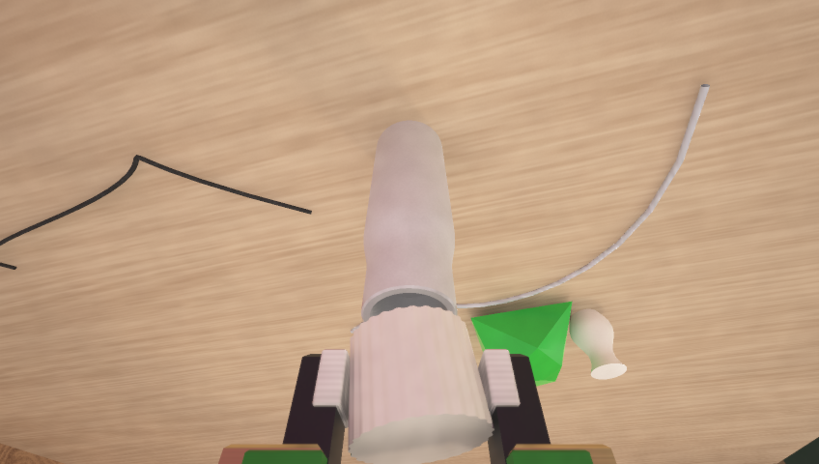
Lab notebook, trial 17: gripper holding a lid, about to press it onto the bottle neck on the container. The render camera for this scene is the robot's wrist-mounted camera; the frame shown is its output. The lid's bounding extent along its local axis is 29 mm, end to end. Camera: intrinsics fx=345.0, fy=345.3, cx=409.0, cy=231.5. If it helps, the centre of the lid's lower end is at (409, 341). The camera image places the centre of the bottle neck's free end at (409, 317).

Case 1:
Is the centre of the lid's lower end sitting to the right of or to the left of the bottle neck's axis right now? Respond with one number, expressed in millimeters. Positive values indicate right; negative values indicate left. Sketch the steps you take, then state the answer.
Leading end at (409, 341), bottle neck at (409, 317)
Gap along the axis ≈ 9.0 mm
Pushed straight on, it lands at (409, 317)
Its miss has a component of 0.0 px right
Scale that way ≈ 2.93 px/mm
Offset = 0.0 / 2.93 = 0.0 mm
=> 0.0
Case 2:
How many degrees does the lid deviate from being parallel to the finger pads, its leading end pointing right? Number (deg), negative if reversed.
-7
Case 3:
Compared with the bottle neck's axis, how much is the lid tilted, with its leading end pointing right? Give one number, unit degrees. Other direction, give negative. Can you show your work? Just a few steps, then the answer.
Leading end at (409, 341)
20 mm back along its center line: (417, 405)
If it were straight, that would be at (409, 405)
The difference has a component of 8.2 px right
At about 3.58 px/mm, that's 8.2 / 3.58 = 2.3 mm
Its back end leans asin(2.3 / 20) = 7° that way, so its leading end points left
=> -7
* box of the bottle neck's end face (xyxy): [363, 288, 455, 341]
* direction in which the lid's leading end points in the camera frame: [-0.11, -0.67, 0.73]
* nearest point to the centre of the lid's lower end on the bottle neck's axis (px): (409, 341)
